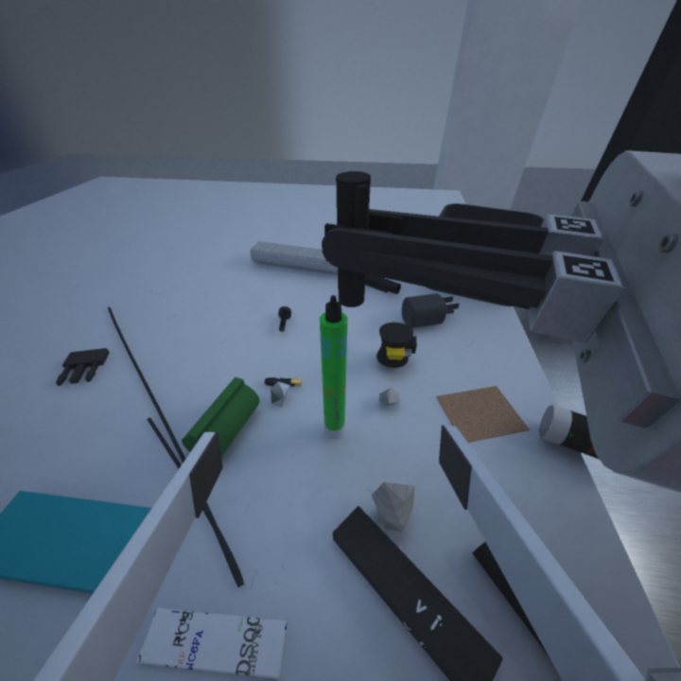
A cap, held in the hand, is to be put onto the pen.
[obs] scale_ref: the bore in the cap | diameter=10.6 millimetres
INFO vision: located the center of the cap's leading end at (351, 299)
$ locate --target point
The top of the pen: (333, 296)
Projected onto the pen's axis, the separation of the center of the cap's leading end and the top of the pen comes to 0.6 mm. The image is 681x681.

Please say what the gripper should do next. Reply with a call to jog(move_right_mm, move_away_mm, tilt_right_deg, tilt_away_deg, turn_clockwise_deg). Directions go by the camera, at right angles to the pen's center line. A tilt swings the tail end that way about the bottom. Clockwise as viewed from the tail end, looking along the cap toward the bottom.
jog(-9.1, 3.7, 1, 2, 0)
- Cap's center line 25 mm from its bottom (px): (352, 254)
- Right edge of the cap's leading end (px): (364, 299)
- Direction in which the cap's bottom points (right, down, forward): [0.02, 0.73, 0.69]
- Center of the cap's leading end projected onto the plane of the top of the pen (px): (351, 300)
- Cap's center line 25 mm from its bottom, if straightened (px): (352, 253)
